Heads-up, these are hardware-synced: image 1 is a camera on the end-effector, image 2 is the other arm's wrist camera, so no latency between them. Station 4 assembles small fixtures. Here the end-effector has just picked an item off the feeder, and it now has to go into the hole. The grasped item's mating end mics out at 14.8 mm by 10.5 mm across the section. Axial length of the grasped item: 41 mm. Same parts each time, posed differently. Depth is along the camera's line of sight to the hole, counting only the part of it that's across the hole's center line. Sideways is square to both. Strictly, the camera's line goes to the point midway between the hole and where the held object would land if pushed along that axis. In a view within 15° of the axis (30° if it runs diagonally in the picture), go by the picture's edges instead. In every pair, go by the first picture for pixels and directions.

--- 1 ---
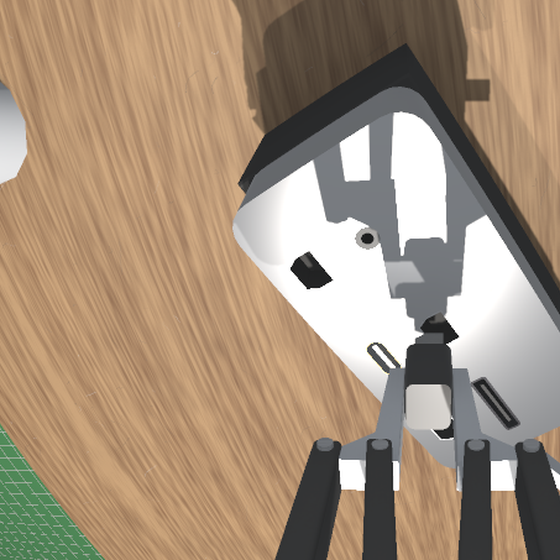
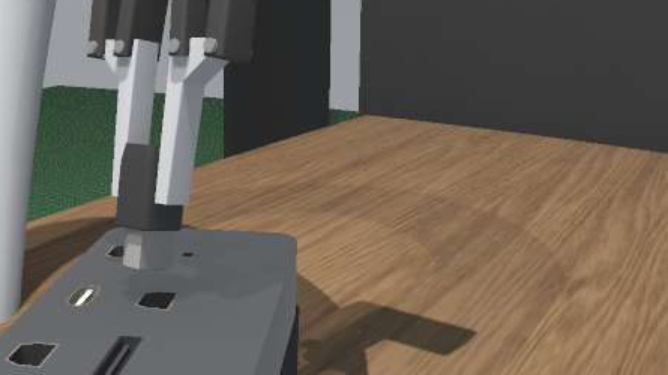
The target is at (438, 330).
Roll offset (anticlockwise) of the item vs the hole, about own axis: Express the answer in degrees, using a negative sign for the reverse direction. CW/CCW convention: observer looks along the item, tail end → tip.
-32

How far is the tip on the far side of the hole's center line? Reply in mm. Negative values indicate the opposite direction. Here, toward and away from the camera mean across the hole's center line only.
+0.5

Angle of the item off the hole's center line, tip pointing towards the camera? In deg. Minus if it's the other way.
-13
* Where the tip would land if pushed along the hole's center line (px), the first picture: (427, 332)

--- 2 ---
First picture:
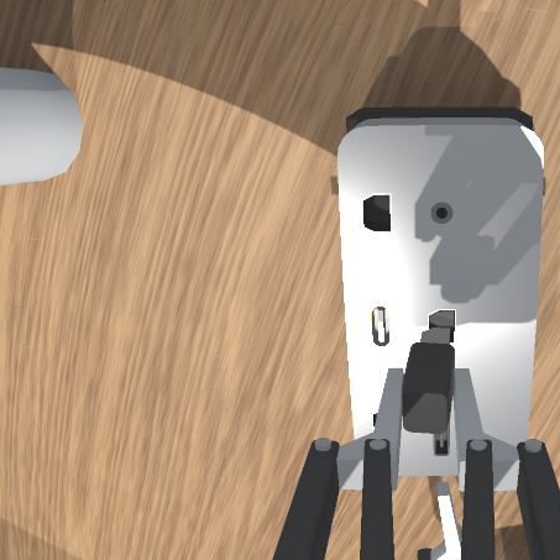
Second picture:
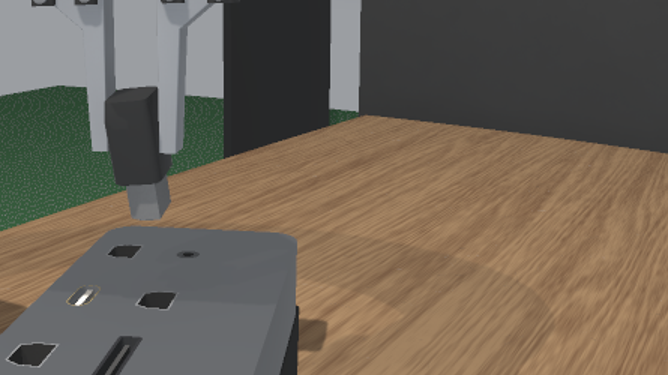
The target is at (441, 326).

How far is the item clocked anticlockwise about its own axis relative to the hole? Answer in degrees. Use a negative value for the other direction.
-1

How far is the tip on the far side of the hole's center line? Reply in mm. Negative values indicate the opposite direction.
-6.1

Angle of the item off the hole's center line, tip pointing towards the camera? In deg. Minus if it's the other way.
+8
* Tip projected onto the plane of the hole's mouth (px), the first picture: (435, 313)

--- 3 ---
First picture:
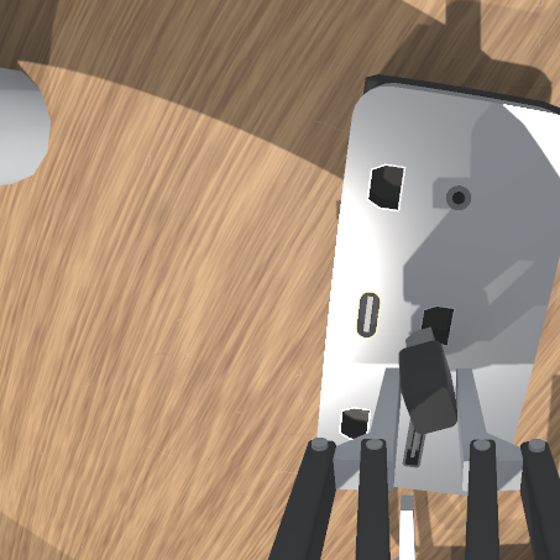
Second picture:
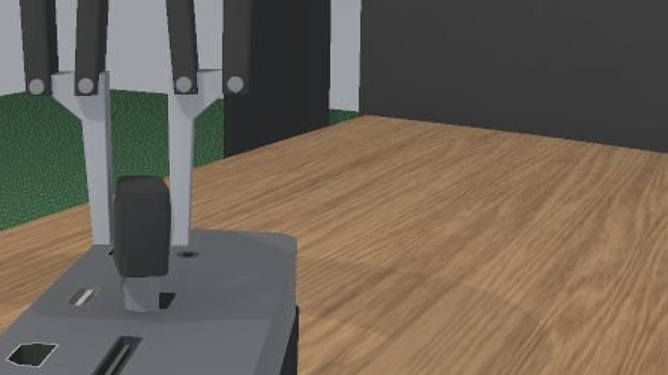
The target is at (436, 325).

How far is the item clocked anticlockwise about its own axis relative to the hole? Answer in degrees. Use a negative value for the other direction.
+25

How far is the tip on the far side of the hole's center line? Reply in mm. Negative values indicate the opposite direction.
+7.9

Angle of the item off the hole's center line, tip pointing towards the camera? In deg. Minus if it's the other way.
+4
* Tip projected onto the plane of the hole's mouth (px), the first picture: (422, 344)

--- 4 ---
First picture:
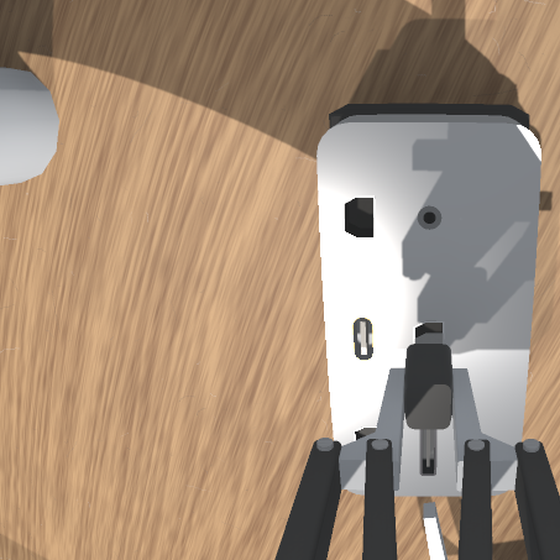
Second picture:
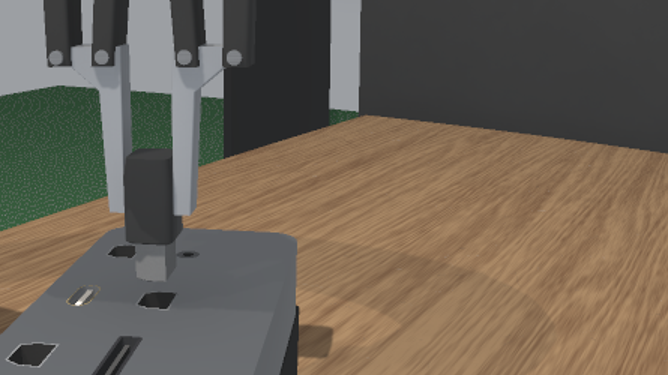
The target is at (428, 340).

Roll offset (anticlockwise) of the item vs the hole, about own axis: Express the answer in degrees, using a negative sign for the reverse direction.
0

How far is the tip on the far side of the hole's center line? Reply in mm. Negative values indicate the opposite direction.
0.0

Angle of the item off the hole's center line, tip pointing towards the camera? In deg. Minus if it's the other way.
0
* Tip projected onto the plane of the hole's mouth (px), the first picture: (428, 340)

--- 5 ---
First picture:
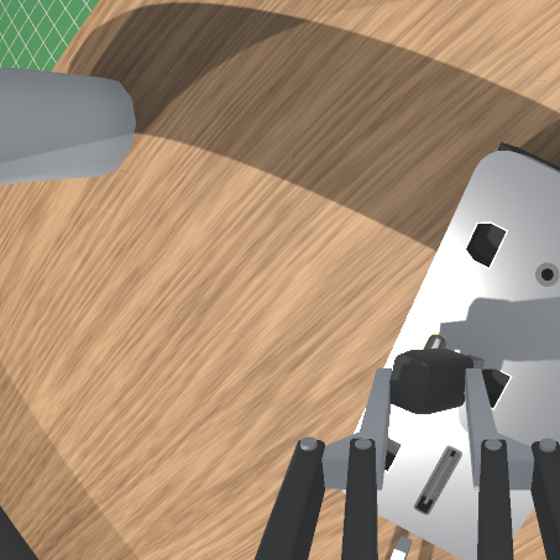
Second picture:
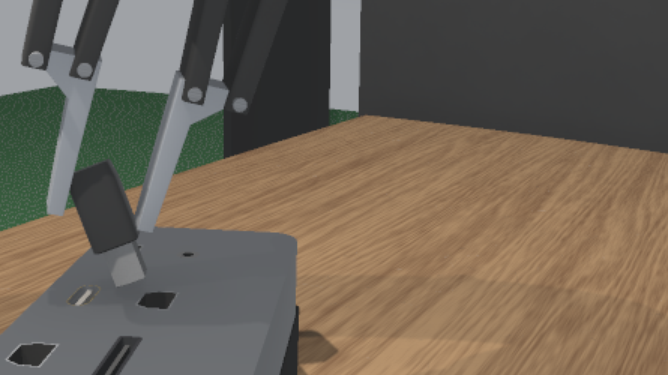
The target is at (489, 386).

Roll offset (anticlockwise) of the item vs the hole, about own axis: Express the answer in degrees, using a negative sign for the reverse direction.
+14

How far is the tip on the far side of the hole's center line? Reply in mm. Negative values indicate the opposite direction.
-2.4

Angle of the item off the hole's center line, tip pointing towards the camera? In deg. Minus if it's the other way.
-3
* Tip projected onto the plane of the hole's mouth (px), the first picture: (471, 369)

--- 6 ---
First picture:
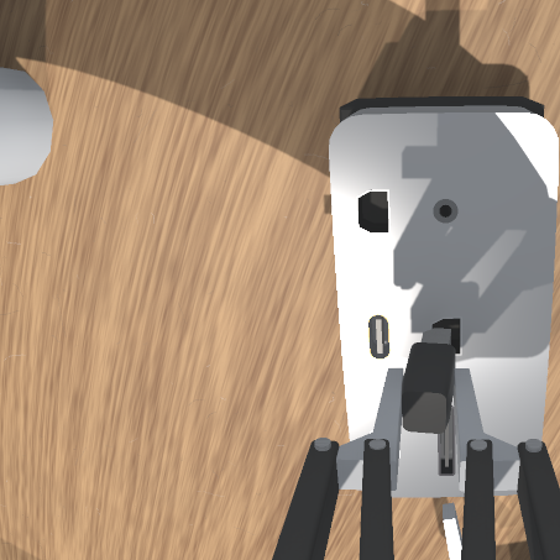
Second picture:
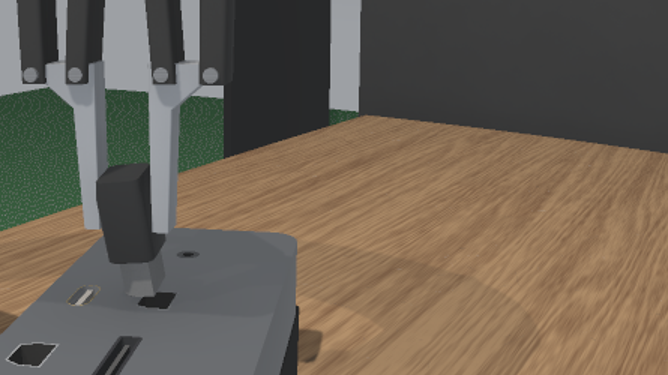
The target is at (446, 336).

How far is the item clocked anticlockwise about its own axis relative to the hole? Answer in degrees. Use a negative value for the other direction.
-1

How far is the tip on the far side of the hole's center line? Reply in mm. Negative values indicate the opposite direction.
+0.8

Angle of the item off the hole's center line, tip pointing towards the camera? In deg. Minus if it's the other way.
+7
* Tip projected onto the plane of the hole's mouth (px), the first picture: (437, 339)
